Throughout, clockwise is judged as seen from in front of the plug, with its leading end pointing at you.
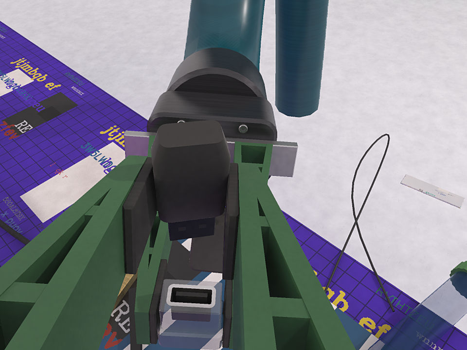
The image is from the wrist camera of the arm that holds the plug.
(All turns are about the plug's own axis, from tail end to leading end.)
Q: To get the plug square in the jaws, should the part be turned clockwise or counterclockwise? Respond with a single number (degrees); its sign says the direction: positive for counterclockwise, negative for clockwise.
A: +13

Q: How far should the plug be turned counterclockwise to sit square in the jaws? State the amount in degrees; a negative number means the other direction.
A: +13
